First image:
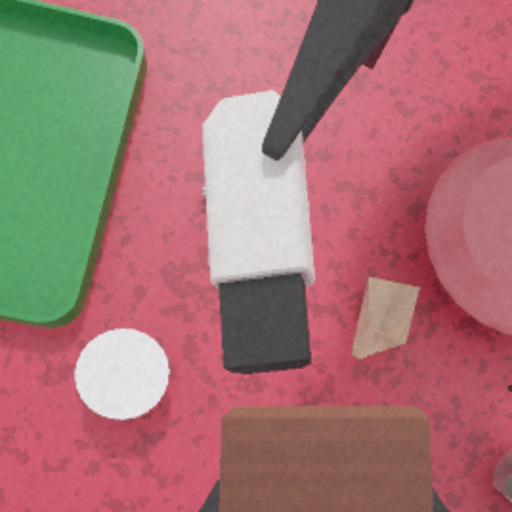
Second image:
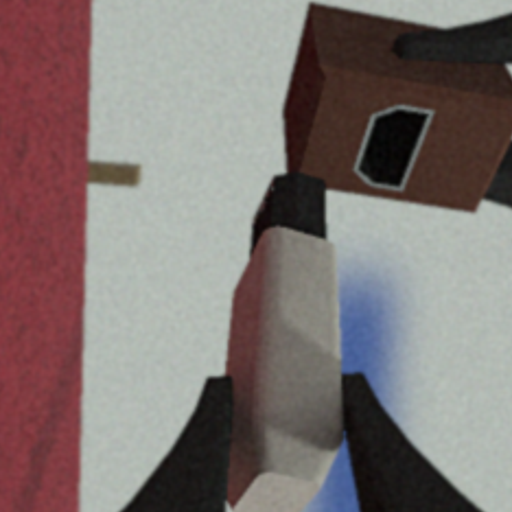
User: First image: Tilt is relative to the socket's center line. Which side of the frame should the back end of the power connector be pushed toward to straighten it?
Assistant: Right

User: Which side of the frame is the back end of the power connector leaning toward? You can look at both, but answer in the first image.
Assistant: Left

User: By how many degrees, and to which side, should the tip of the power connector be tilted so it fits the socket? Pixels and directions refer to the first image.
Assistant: 5° to the left

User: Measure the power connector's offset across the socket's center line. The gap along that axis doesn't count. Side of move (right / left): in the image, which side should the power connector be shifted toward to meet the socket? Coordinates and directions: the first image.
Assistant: Right

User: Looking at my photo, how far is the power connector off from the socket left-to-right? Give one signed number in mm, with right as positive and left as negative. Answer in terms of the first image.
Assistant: -9.2 mm

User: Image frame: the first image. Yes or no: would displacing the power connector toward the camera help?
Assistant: Yes

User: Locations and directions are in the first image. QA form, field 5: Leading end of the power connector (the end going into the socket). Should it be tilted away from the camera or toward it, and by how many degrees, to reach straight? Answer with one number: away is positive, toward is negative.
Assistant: 3°

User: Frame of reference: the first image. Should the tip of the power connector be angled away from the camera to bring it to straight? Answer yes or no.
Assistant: yes

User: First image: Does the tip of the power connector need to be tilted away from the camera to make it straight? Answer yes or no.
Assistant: yes
